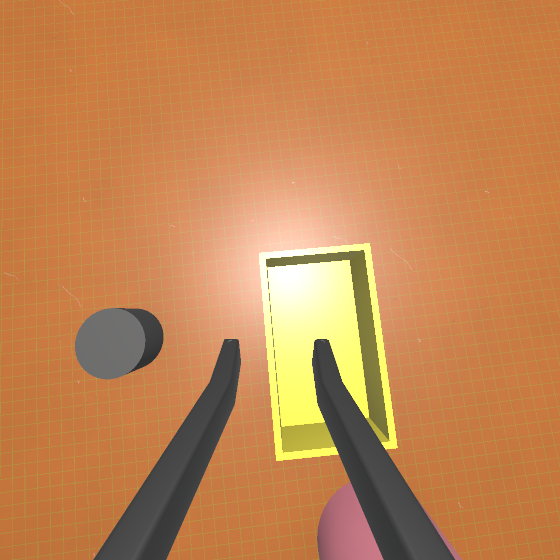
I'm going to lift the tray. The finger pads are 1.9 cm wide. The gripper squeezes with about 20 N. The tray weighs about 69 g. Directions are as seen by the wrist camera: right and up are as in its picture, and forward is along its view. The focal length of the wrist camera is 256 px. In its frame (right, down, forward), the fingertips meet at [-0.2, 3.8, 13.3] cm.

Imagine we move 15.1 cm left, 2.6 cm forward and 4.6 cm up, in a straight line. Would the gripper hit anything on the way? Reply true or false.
false
